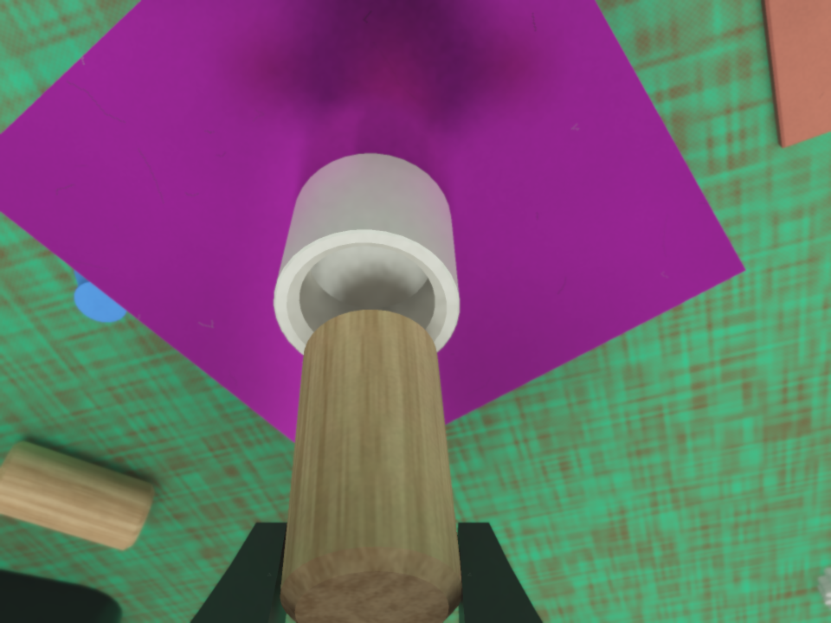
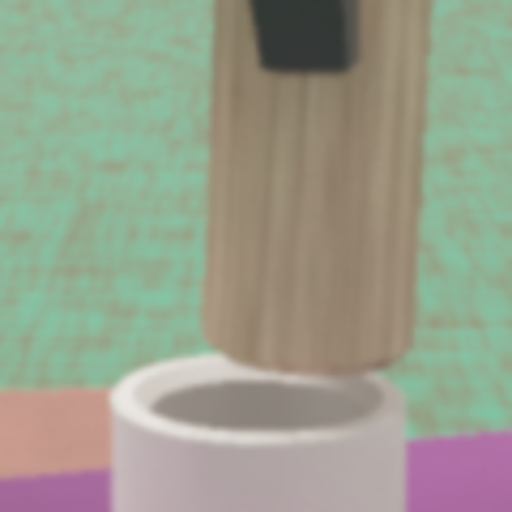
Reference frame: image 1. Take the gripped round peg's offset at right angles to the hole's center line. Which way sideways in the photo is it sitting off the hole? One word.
right
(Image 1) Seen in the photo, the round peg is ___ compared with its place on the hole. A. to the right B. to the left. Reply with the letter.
A
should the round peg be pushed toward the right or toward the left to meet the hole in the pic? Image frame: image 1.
toward the left
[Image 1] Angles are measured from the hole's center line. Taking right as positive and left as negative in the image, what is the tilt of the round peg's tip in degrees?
-2°
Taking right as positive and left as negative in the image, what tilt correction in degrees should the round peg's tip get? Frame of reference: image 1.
2°
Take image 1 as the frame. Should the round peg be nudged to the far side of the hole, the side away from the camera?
No
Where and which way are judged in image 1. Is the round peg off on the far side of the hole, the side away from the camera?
Yes
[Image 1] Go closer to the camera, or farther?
Closer.
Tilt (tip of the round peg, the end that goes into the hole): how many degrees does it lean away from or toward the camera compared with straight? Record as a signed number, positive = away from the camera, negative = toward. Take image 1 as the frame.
-2°
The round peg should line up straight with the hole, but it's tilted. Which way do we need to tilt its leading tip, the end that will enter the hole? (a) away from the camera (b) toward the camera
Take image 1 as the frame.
a
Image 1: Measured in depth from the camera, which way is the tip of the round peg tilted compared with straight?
Toward the camera
